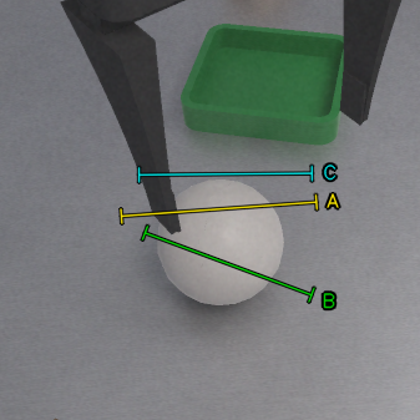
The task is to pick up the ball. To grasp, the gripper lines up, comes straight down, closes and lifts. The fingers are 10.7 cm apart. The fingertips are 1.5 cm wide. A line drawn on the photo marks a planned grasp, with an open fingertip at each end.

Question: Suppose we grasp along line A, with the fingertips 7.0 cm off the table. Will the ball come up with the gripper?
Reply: No.
